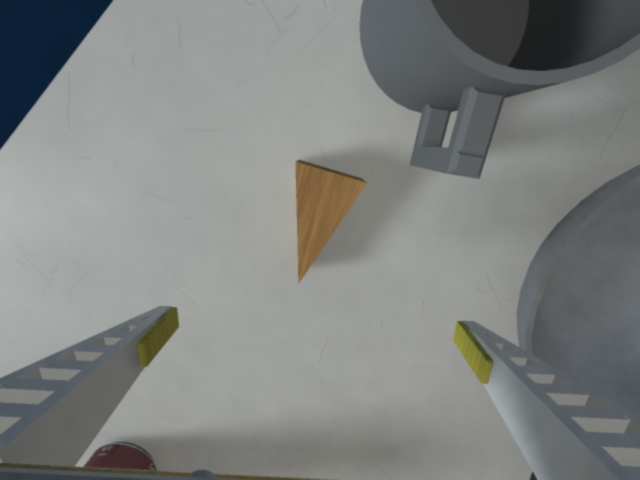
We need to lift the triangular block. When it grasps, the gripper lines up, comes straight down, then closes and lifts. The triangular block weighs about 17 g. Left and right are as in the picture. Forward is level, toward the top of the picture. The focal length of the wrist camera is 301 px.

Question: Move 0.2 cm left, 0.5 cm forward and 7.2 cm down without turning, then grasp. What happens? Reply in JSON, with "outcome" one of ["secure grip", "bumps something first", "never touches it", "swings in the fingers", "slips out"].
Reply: {"outcome": "secure grip"}

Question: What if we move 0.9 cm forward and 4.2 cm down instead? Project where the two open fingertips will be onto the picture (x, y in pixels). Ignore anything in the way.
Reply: [214, 256] and [423, 266]

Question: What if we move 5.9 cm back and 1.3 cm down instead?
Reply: [208, 408] and [427, 419]
